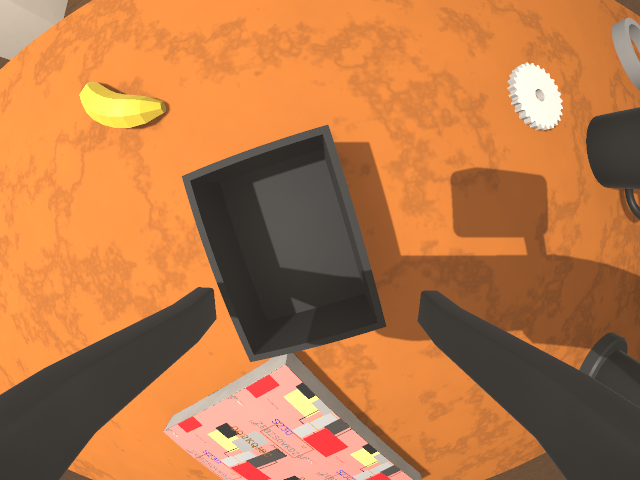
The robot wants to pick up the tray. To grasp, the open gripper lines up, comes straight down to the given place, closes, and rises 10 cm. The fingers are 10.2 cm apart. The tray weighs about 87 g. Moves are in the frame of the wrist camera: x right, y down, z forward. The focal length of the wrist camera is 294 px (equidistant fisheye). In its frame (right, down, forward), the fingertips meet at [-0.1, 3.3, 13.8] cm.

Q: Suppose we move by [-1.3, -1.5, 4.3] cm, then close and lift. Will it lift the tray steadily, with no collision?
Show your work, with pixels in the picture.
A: Open fingertips: [219, 266] and [378, 269]
Their height above the table: 1.8 cm
Way in: clear.
The fingers overlap it by 3.3 cm from their tips.
Width at the pads: 8.8 cm
Once gripped, the pads press on it about 15° from head-on.
Weight: about 87 g
Center of mass: [289, 243], 1.8 cm horizontally from the middle of where it's gripped
The pads can hold that.
Answer: Yes
